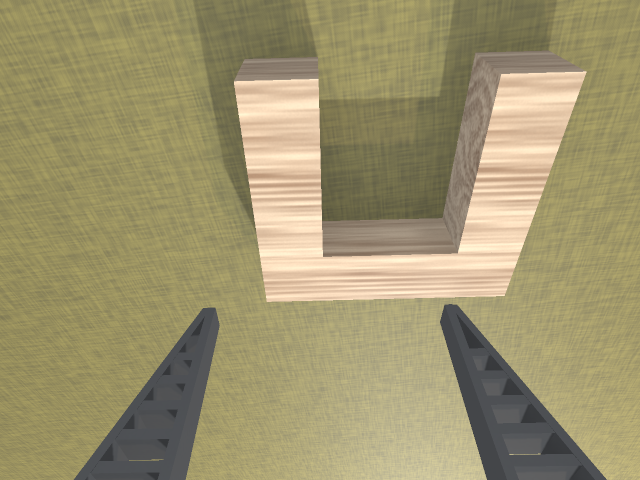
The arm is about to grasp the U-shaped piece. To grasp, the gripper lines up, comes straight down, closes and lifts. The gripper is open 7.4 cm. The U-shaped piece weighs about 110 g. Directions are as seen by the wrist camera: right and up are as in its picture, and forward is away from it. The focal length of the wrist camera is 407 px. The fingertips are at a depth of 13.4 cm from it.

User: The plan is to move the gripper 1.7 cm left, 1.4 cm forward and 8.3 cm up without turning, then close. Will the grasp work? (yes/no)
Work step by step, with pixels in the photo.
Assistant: Open fingertips: [180, 82] and [383, 79]
Their height above the table: 0.8 cm
Way in: clear.
The fingers overlap it by 1.9 cm from their tips.
Width at the pads: 2.6 cm
Once gripped, the pads press on it head-on.
Weight: about 110 g
Center of mass: [388, 208], 6.9 cm horizontally from the middle of where it's gripped
The pads can hold that.
Answer: yes

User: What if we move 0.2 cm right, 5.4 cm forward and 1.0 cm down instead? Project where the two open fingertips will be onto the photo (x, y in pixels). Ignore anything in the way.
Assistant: [250, 315] and [411, 313]

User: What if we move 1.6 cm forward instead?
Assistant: [228, 308] and [429, 305]
